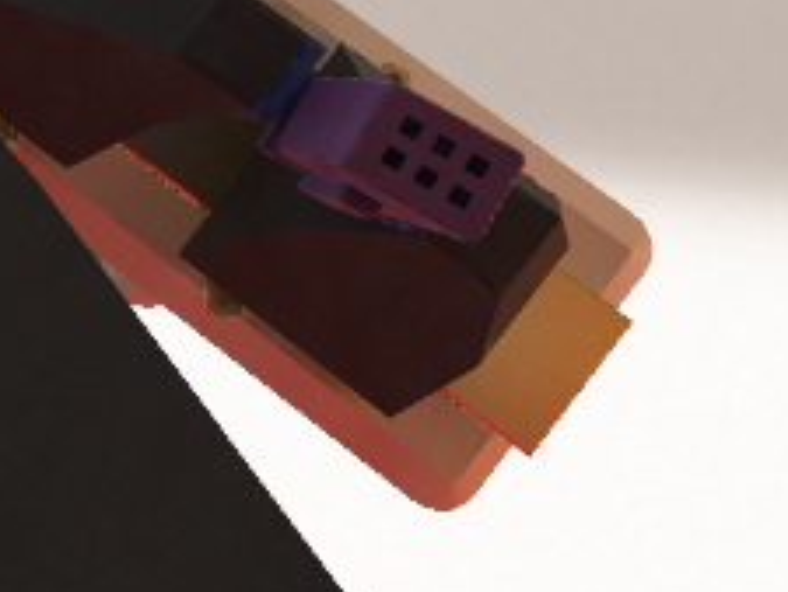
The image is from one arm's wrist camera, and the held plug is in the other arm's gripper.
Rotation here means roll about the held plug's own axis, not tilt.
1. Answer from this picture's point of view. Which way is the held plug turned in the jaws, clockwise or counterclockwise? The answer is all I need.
Counterclockwise
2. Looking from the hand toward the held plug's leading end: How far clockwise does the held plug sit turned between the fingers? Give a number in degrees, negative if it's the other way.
7
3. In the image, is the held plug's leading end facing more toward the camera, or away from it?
Toward
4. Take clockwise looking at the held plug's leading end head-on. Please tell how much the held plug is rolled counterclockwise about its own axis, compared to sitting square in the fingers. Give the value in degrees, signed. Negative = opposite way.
7
